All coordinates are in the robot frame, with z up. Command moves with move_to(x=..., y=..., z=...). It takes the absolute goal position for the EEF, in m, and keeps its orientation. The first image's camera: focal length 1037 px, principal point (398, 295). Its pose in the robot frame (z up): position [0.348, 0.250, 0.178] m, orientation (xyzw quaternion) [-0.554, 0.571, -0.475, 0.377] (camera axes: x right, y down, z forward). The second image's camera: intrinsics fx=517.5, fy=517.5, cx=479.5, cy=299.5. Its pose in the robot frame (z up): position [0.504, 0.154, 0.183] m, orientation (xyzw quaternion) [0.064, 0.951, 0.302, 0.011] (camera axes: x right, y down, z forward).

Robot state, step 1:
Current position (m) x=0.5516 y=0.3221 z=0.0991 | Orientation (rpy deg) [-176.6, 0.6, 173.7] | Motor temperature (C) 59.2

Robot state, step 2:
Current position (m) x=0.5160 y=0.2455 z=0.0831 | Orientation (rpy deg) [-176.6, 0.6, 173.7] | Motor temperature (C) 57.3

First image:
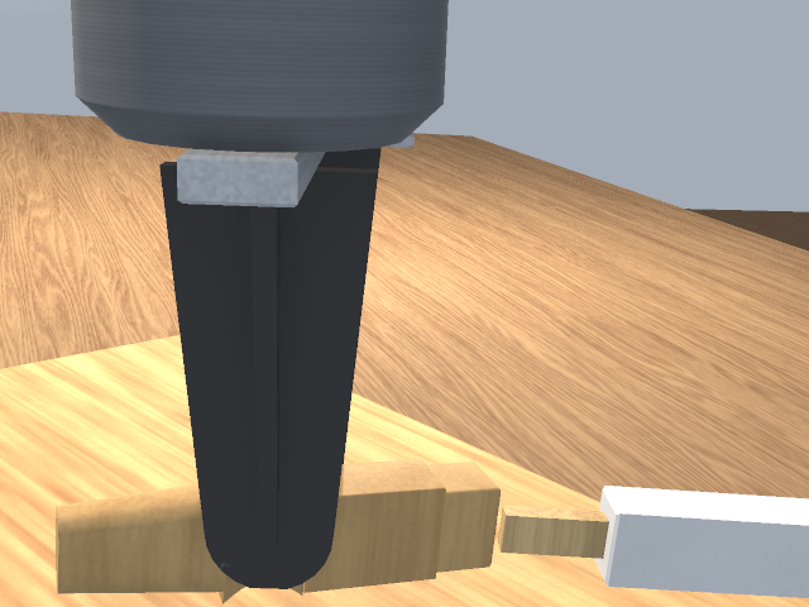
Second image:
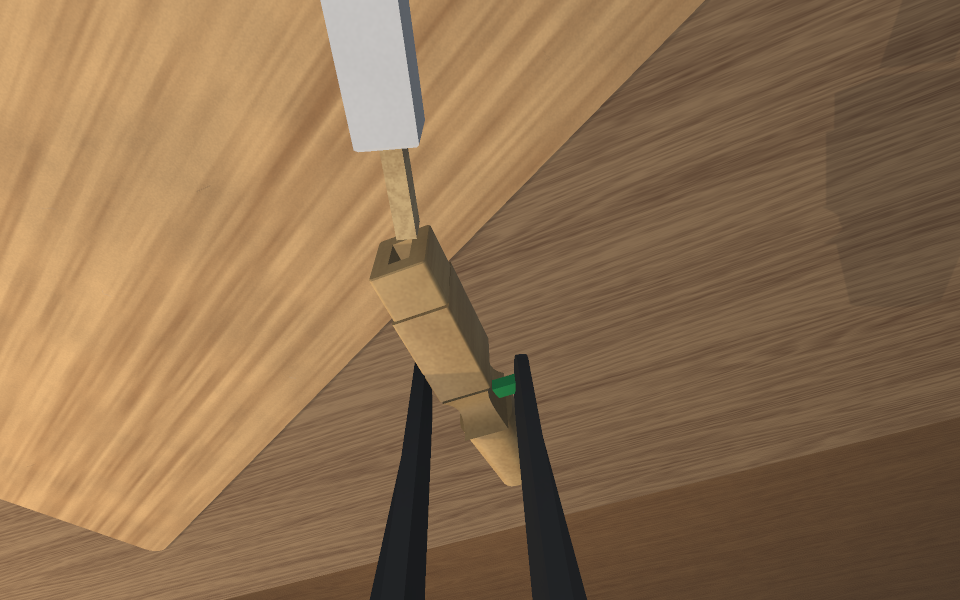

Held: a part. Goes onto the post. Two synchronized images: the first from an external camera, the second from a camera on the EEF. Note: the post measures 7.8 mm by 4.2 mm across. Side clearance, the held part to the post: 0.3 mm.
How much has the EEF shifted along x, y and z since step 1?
x=-0.0356 y=-0.0766 z=-0.0160
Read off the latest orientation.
[-176.6, 0.6, 173.7]
